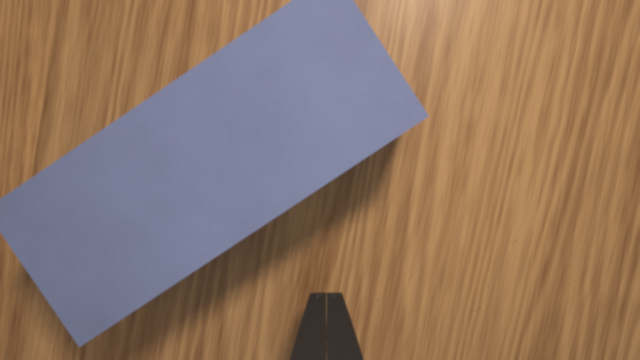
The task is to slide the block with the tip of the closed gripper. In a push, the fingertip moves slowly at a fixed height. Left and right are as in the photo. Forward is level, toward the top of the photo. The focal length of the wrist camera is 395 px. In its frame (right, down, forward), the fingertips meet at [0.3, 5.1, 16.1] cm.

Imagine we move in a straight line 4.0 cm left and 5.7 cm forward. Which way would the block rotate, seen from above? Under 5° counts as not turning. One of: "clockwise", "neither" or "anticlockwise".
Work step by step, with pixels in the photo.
The push goes from [326, 305] to [227, 165].
In the photo, it goes mostly up.
The center of mass is at [220, 163]. Projected to the push's height, it's at [225, 163].
The push's line passes through the center of mass.
Pushing up, through the center of mass, slides it with almost no turn.
Answer: neither
